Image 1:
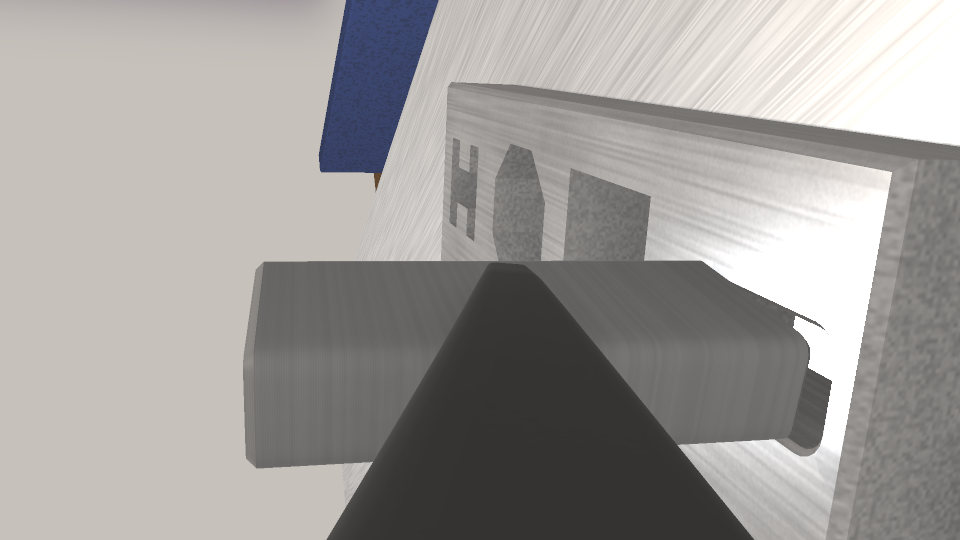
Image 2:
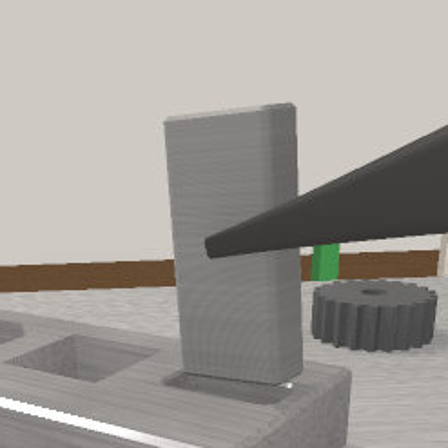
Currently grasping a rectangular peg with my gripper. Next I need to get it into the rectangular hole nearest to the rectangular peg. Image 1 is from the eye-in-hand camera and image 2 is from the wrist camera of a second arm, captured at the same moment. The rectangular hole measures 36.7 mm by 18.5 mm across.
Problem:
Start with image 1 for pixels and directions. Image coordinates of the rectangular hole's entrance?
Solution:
[744, 353]
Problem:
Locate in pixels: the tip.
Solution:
[743, 341]
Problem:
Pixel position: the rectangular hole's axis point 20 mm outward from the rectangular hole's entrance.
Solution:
[632, 361]
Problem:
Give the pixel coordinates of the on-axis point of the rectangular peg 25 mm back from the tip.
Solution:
[590, 345]
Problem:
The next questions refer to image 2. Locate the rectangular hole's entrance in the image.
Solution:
[227, 384]
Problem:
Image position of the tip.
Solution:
[241, 374]
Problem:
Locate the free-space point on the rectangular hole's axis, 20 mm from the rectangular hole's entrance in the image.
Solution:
[228, 318]
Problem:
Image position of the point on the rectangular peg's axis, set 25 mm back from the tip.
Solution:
[237, 290]
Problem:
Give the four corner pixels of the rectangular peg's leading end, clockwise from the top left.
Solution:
[184, 374], [210, 362], [301, 373], [276, 386]
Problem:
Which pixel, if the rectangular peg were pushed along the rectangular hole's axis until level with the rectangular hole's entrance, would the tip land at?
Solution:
[241, 382]
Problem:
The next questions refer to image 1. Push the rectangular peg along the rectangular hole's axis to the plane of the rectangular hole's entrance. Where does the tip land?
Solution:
[758, 340]
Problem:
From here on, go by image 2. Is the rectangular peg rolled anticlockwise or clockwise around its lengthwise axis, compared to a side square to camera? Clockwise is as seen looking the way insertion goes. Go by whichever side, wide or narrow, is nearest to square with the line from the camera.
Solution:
Clockwise
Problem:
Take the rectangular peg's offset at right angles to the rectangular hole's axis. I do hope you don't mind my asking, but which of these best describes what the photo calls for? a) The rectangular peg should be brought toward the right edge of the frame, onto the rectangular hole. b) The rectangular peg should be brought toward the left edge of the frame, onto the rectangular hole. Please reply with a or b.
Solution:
b
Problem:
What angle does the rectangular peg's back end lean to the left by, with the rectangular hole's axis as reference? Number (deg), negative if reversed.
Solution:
+4
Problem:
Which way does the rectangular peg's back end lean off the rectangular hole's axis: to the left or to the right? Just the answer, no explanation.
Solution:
Left
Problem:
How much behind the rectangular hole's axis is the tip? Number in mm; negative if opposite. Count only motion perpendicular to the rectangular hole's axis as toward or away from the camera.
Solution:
+2
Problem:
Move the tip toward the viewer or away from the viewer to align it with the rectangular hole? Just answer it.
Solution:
Toward
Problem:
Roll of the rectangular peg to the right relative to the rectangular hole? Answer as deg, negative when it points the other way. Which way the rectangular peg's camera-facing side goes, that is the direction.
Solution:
-5
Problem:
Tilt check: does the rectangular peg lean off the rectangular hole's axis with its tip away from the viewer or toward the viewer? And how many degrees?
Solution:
3 degrees toward
